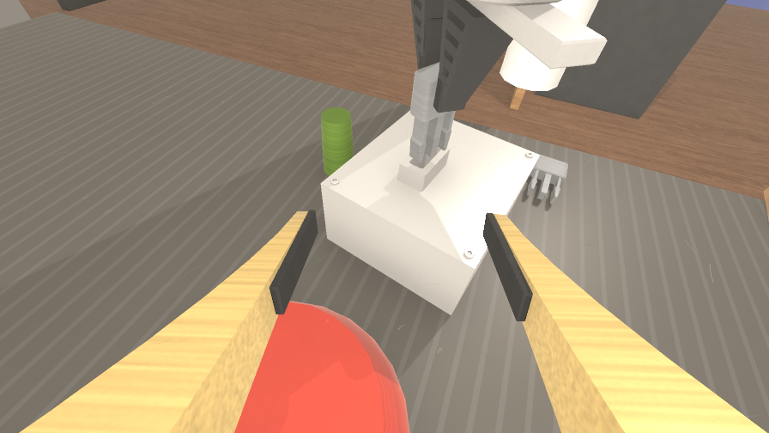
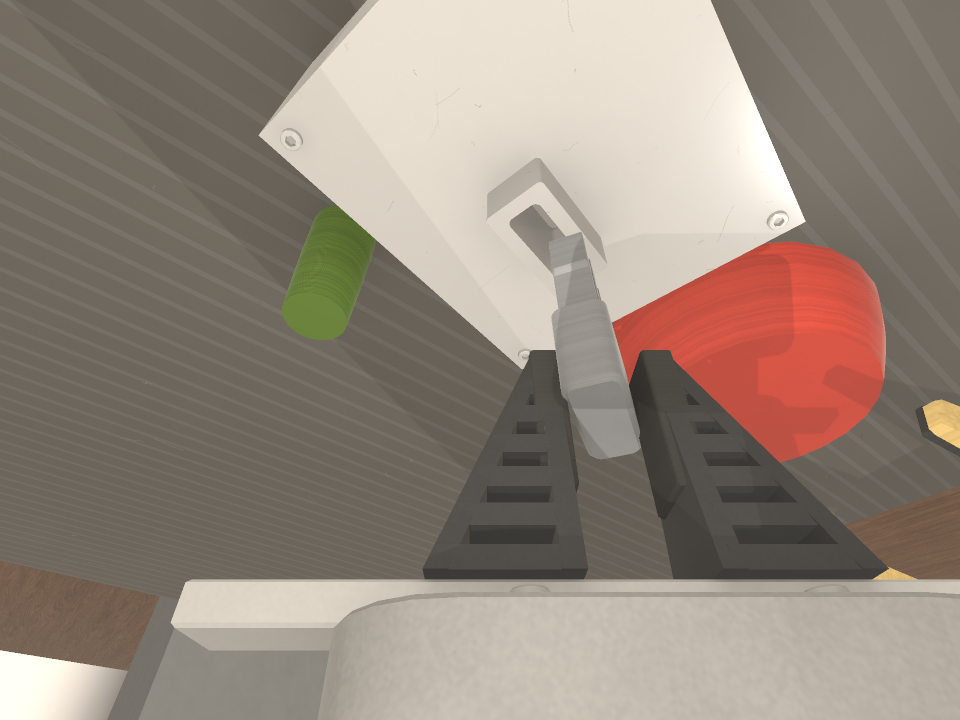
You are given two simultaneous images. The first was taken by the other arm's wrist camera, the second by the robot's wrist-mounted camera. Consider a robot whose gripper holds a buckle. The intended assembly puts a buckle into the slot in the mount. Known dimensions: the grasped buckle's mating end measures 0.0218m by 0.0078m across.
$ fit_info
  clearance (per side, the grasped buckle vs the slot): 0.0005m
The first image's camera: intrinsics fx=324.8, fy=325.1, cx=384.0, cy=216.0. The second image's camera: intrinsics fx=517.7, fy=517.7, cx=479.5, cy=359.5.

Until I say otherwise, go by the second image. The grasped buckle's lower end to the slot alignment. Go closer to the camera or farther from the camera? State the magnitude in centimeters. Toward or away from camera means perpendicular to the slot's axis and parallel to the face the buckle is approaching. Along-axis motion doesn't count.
Closer, 0.35 cm
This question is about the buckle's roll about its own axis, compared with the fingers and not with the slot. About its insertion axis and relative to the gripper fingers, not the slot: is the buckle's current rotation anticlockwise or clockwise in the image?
anticlockwise
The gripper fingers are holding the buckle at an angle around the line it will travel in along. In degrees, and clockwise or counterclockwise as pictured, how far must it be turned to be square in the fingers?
22 degrees, clockwise
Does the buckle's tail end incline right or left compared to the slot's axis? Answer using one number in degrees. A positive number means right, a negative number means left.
1
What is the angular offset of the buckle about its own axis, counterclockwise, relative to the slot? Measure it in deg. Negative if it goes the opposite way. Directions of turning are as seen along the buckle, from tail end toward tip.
-18
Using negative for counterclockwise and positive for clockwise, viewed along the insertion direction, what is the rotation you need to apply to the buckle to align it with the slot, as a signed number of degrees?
-18°
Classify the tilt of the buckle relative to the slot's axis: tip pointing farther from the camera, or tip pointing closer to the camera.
Closer
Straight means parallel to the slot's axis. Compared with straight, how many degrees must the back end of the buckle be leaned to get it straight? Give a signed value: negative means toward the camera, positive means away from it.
-2°
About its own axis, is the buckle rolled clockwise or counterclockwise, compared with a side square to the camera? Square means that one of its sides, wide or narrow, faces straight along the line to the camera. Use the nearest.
Counterclockwise
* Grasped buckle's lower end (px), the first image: [428, 152]
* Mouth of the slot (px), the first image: [425, 155]
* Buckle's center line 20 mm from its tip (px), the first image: [434, 119]
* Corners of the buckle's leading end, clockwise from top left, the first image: [409, 155], [436, 141], [446, 149], [419, 163]
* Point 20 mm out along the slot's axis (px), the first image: [432, 123]
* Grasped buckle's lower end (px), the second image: [575, 269]
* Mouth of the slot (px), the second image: [549, 244]
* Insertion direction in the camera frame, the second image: [0.02, -0.73, 0.69]
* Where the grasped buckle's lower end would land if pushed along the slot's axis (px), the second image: [572, 252]
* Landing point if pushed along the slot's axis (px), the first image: [426, 162]
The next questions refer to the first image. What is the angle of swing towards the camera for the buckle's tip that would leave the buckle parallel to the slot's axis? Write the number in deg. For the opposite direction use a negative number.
2
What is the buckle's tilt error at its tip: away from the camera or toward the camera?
The tip is off by 2° away from the camera.
